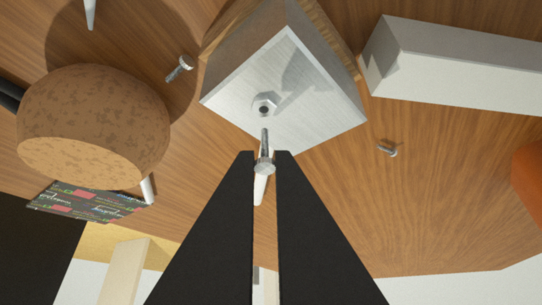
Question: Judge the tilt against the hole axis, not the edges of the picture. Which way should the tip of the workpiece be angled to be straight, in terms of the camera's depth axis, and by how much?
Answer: Toward the camera, 6.9°
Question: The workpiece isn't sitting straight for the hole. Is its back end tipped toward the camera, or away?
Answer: Toward
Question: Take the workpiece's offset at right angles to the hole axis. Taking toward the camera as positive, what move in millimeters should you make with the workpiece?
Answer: 8.8 mm
